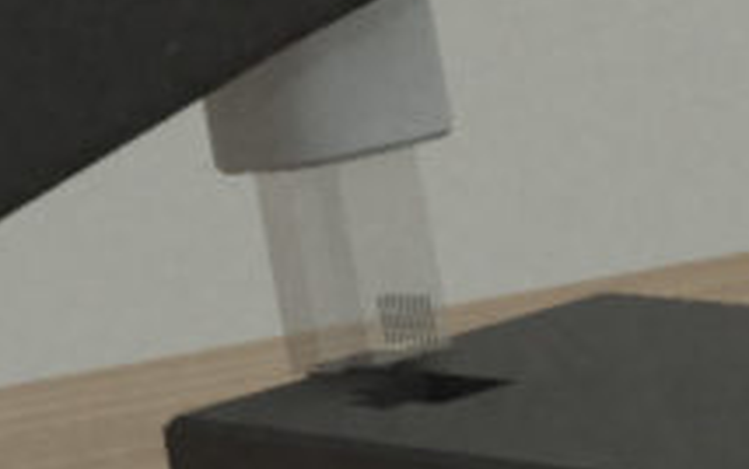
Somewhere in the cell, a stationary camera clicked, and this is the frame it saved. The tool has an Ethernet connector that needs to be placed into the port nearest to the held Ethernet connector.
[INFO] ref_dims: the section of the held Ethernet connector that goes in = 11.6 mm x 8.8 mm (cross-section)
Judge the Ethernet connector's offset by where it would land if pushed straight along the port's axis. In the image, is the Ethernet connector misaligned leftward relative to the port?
Yes
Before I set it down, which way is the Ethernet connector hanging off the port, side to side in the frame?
Left
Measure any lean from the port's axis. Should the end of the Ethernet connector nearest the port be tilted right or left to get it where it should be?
left
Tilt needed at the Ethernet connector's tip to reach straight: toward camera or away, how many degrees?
Away, 4°
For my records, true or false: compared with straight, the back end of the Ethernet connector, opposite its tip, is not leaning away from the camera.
False
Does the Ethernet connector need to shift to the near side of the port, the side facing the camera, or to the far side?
near
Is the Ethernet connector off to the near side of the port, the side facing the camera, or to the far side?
far
